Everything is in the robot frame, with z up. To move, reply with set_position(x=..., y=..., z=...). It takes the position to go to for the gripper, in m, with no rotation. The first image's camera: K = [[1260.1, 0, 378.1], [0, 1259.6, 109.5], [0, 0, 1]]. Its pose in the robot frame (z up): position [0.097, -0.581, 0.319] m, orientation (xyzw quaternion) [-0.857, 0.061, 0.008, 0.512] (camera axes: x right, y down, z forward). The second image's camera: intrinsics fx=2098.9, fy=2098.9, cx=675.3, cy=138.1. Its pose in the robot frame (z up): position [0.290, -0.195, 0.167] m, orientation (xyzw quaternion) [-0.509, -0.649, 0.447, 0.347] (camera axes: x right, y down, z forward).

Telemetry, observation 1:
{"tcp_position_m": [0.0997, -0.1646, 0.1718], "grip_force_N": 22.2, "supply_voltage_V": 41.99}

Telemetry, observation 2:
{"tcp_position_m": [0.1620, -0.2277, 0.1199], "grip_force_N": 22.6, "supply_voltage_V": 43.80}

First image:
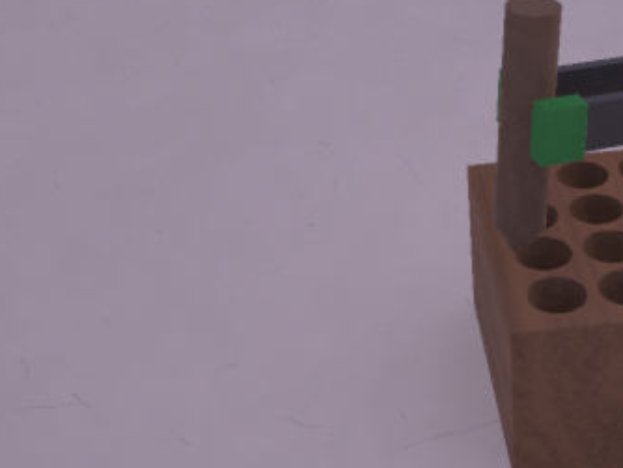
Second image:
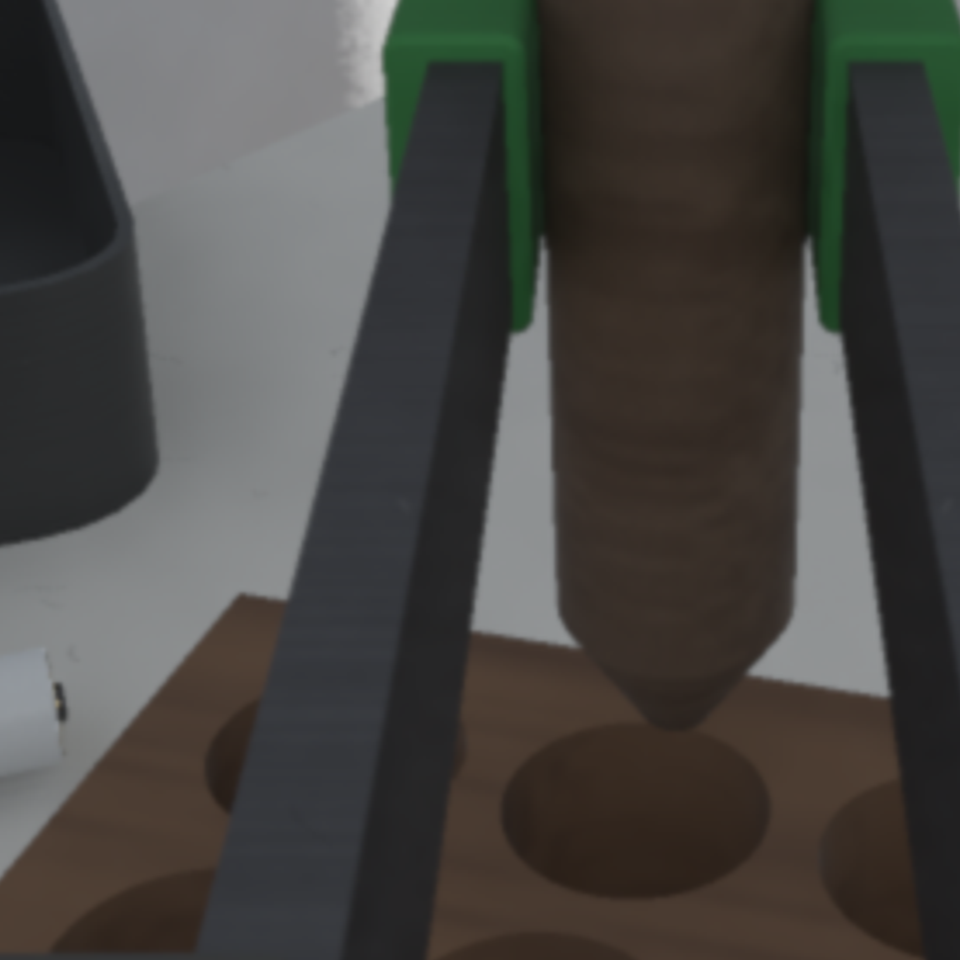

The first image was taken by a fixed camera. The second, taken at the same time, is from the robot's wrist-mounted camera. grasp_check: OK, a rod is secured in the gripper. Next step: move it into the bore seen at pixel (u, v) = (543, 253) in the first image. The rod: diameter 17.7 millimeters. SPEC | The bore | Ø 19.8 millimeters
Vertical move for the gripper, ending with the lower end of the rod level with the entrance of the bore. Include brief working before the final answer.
Now at [0.1620, -0.2277, 0.1199]
Move by [0.0000, 0.0000, -0.0026]
x: 0.1620 + 0.0000 = 0.1620
y: -0.2277 + 0.0000 = -0.2277
z: 0.1199 - 0.0026 = 0.1173
Final answer: set_position(x=0.1620, y=-0.2277, z=0.1173)
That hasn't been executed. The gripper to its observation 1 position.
set_position(x=0.0997, y=-0.1646, z=0.1718)
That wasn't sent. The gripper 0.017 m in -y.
set_position(x=0.1620, y=-0.2447, z=0.1199)
